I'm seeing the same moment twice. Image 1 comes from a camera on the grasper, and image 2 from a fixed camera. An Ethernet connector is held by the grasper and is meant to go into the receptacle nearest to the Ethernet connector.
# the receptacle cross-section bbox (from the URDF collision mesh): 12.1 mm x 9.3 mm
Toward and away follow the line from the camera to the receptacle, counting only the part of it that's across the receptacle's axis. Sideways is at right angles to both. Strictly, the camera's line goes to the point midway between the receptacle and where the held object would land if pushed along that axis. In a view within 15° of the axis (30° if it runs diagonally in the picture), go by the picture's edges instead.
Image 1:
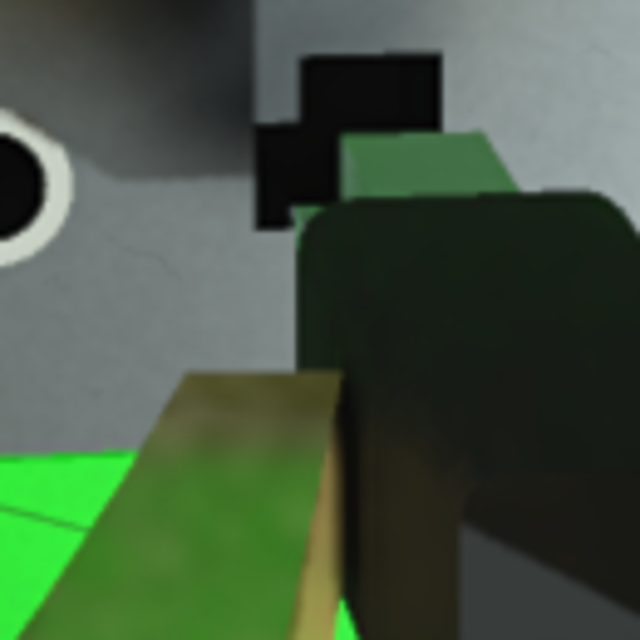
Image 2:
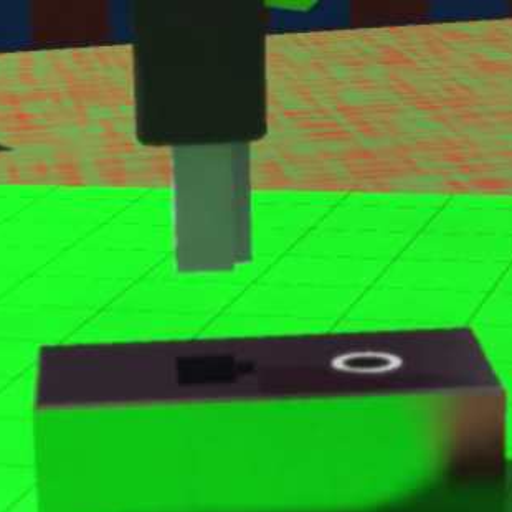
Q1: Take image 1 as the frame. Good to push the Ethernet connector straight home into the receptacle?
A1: Yes. It's lined up and straight, so push it straight in.
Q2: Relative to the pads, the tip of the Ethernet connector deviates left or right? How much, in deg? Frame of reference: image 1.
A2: Left, 10°
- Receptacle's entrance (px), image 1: (370, 172)
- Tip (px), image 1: (411, 252)
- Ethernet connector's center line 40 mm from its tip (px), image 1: (567, 552)
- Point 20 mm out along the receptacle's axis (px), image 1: (434, 292)
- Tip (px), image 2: (203, 260)
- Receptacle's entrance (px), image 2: (207, 369)
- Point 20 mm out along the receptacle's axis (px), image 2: (202, 203)
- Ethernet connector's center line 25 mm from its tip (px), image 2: (197, 45)
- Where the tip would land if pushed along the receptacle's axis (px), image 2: (206, 369)
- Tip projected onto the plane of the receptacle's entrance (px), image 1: (370, 176)
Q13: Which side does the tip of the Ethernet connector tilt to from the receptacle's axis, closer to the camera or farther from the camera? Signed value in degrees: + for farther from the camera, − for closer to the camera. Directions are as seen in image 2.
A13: 0
